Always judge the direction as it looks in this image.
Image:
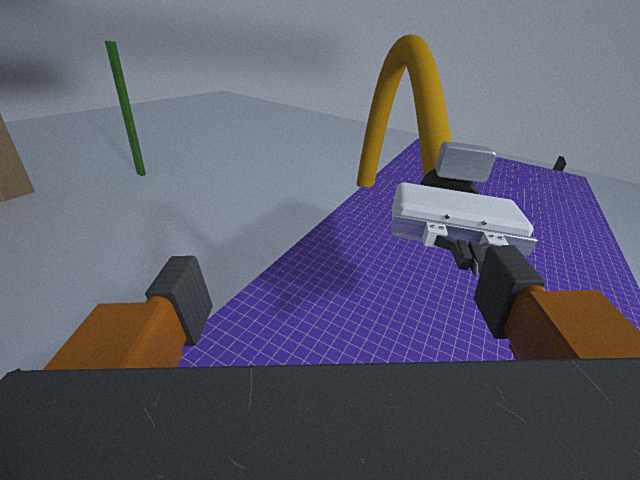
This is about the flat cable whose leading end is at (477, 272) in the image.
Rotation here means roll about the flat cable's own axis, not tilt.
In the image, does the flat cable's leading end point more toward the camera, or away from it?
Toward

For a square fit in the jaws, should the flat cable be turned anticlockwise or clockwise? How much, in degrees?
15 degrees clockwise

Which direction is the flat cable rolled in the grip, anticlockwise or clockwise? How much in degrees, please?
15 degrees anticlockwise
